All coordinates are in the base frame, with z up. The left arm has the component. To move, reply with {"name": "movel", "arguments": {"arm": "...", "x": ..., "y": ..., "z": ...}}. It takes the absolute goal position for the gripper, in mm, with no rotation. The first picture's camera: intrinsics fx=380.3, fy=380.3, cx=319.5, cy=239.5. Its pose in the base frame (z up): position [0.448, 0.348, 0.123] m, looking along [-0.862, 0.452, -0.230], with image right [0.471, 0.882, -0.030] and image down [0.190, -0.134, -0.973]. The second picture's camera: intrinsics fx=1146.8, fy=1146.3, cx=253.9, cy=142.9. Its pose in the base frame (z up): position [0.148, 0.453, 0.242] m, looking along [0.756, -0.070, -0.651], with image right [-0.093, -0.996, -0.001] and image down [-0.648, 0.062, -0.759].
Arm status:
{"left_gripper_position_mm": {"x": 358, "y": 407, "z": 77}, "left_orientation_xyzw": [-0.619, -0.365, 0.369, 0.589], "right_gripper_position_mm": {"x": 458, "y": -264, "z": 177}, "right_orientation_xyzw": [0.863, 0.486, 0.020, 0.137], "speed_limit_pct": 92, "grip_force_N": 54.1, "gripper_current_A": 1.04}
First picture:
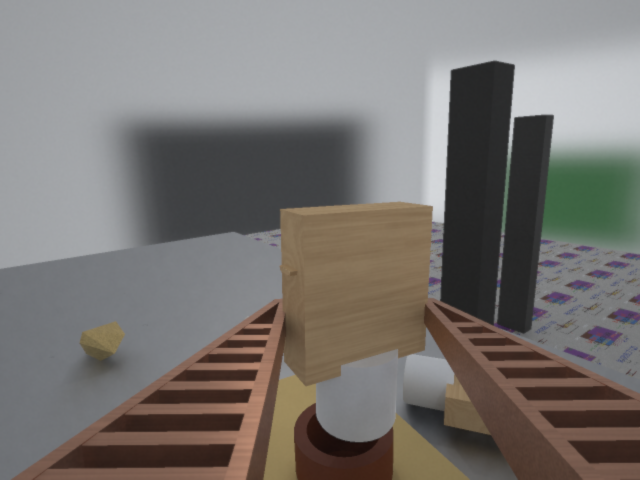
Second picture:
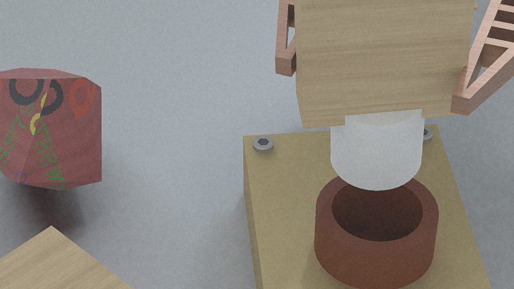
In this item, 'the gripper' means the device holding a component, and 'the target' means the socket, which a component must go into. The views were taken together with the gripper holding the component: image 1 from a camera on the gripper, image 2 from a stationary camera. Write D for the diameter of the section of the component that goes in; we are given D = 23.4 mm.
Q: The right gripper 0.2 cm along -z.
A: {"name": "movel", "arguments": {"arm": "right", "x": 458, "y": -264, "z": 175}}
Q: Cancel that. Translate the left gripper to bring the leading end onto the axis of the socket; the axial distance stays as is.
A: {"name": "movel", "arguments": {"arm": "left", "x": 350, "y": 407, "z": 77}}
